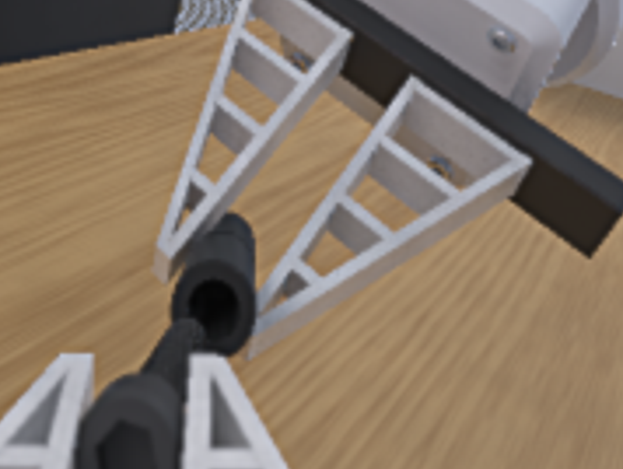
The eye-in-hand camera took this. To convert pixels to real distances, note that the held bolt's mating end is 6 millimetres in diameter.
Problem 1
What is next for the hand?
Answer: Swing the held bolt's rear end 2° to the right, pivoting on its tip. Shift the held bolt 0.34 cm to the right and 0.34 cm toward the top of the picture. Then slide it straight in.
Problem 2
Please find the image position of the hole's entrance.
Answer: (213, 310)
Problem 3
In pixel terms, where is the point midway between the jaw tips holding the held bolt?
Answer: (141, 403)
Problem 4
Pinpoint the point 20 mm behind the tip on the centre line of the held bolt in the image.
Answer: (164, 384)
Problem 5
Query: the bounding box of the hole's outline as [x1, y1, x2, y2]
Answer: [186, 278, 240, 342]
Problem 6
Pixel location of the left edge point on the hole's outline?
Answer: (186, 310)
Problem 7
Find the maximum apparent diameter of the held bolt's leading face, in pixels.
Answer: 55
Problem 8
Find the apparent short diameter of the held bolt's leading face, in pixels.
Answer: 45
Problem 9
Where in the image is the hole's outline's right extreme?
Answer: (240, 310)
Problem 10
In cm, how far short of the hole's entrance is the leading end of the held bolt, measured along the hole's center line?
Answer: Unclear when looking along the axis: about 0.00 to 0.70 cm. A side view would help.
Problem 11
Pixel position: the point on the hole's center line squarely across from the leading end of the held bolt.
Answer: (212, 313)
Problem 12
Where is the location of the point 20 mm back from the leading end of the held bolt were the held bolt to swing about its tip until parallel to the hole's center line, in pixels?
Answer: (172, 391)
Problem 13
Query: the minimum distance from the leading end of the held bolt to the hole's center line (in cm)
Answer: 0.48
